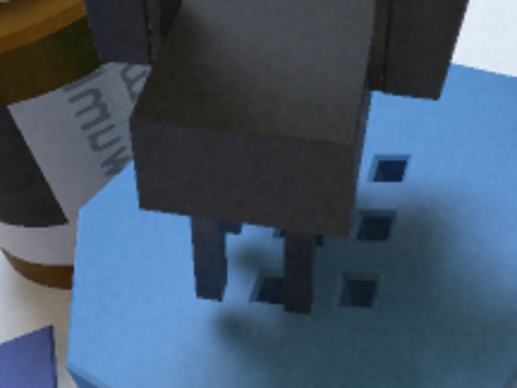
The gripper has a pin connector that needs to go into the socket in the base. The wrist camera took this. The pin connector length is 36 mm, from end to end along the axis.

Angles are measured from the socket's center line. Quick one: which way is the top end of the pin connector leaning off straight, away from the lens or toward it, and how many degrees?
Toward the lens, 7°
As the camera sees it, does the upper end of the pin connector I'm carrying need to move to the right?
No
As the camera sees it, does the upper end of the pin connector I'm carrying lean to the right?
Yes
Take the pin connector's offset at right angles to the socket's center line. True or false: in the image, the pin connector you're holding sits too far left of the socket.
True
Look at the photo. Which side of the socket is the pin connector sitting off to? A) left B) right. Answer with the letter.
A
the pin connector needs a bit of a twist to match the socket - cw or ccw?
cw
